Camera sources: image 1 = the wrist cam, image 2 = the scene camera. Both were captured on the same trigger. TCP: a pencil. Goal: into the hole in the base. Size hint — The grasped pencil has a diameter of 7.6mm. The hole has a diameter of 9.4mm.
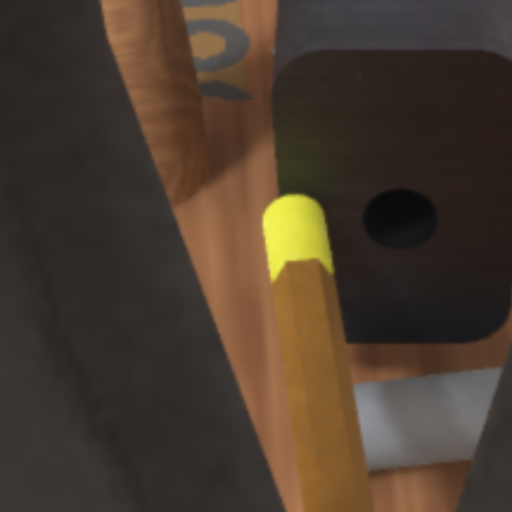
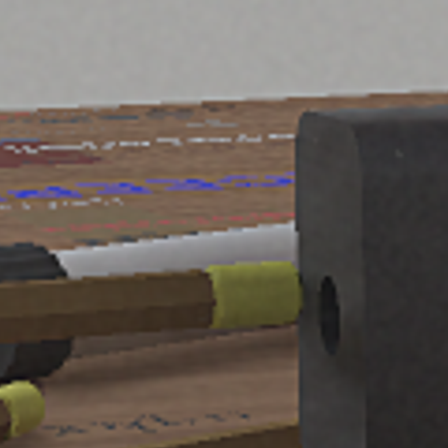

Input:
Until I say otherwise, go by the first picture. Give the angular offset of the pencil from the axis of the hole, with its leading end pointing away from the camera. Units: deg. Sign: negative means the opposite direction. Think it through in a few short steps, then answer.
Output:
Leading end at (292, 214)
30 mm back along its center line: (320, 394)
If it were straight, that would be at (283, 396)
The difference has a component of 1.3 px towards the camera
At about 6.2 px/mm, that's 1.3 / 6.2 = 0.2 mm
Its tail end leans asin(0.2 / 30) = 0° that way
=> 0
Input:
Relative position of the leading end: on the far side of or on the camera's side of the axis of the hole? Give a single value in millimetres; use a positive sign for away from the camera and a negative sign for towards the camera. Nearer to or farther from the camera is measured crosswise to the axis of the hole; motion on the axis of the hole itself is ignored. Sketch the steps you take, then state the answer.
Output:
The first picture: leading end at (292, 214), hole at (400, 219)
The second picture: leading end at (295, 291), hole at (329, 316)
Let g be the gap along the axis, d the offset away from the first picture's camera, and s the offset to the right in the first picture
s ≈ -13.3 mm
In the first picture it looks -0.7 mm out along the axis: 0.65 g + 0.76 d + 0.04 s = -0.7
In the second picture it looks 3.8 mm out along the axis: 0.97 g + 0.05 d - 0.25 s = 3.8
Solving: g = 0.5 mm, d = -0.7 mm
=> -0.7
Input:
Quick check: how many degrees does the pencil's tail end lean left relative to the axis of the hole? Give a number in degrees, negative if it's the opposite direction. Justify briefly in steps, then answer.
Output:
Leading end at (292, 214)
30 mm back along its center line: (320, 394)
If it were straight, that would be at (283, 396)
The difference has a component of 37.2 px right
At about 8.85 px/mm, that's 37.2 / 8.85 = 4.2 mm
Its tail end leans asin(4.2 / 30) = 8° that way, so its leading end points left
=> -8
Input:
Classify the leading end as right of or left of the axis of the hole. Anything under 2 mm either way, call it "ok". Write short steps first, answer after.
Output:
Leading end at (292, 214), hole at (400, 219)
Gap along the axis ≈ 0.5 mm
Pushed straight in, it lands at (292, 211)
Its miss has a component of 107.4 px left
Scale that way ≈ 8.06 px/mm
Offset = 107.4 / 8.06 = 13.3 mm
=> left
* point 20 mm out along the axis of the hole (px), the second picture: (161, 325)
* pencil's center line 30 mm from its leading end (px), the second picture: (58, 308)
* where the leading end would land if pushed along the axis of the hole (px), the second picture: (300, 291)
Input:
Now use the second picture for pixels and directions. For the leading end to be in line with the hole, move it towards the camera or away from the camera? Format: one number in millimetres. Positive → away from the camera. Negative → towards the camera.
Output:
-13.0
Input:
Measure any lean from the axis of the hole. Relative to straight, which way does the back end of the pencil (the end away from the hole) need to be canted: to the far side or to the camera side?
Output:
Far side
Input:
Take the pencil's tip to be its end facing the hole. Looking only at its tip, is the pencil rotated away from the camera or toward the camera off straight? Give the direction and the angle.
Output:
Away from the camera, 8°
